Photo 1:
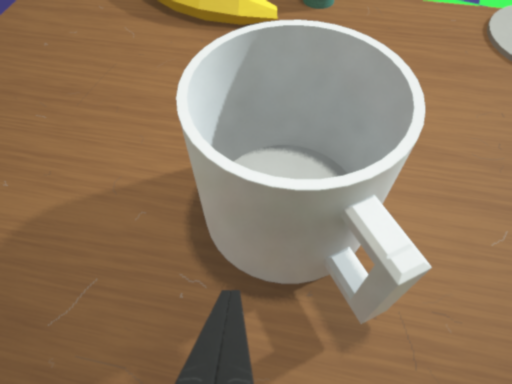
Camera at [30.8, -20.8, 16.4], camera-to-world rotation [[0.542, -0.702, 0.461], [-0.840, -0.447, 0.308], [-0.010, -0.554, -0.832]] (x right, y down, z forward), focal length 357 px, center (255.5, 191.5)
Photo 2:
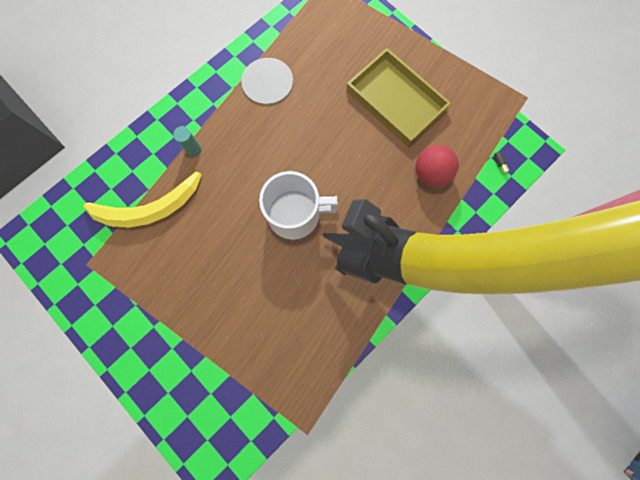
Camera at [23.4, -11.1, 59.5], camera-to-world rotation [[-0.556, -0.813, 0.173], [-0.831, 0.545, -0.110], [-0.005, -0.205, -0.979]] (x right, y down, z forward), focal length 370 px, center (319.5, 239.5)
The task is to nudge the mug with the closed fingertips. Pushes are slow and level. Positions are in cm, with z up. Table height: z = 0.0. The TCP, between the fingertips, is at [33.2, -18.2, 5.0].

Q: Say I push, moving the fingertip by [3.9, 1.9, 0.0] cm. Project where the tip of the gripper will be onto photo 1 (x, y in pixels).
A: [249, 189]

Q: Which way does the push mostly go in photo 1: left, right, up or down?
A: up

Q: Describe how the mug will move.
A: It slides, and turns clockwise by about 10° (seen from above).

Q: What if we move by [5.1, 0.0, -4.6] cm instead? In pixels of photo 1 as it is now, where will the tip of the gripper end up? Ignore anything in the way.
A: [297, 241]
